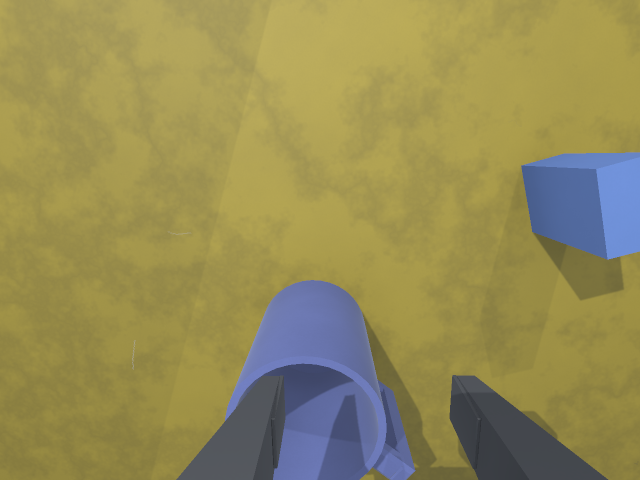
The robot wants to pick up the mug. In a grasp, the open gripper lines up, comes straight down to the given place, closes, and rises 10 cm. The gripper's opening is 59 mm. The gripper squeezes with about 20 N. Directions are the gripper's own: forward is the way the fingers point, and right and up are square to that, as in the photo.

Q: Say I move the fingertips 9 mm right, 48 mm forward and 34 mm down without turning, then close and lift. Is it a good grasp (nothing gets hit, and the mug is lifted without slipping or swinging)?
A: Yes.

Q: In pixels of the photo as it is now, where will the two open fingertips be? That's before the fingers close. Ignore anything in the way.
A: [316, 395] and [433, 395]

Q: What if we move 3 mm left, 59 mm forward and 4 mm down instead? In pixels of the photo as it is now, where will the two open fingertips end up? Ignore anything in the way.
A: [292, 332] and [407, 331]

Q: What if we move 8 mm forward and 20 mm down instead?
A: [288, 429] and [441, 429]

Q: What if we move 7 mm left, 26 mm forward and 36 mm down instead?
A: [279, 431] and [411, 431]

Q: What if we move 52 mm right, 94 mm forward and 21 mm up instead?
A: [388, 265] and [490, 264]
